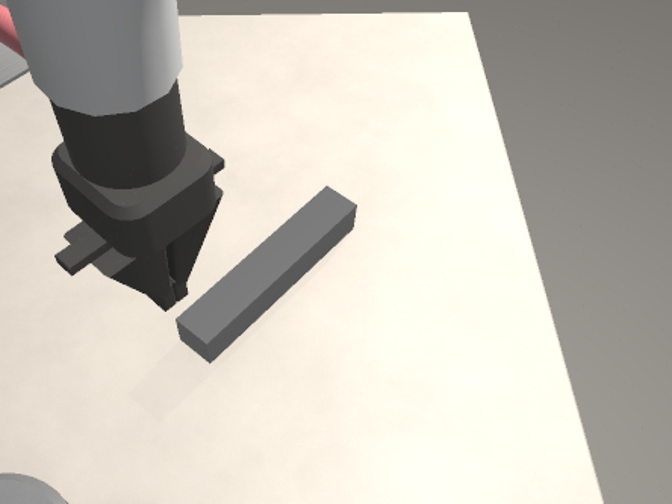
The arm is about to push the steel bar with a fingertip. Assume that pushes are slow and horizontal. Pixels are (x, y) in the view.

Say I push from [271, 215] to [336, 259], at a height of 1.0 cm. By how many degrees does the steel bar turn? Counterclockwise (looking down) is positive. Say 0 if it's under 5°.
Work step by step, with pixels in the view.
In the view, it goes mostly right.
The center of mass is at [271, 270].
The push's line passes above the center of mass.
Pushing right, above the center of mass, turns it clockwise.
Answer: -35
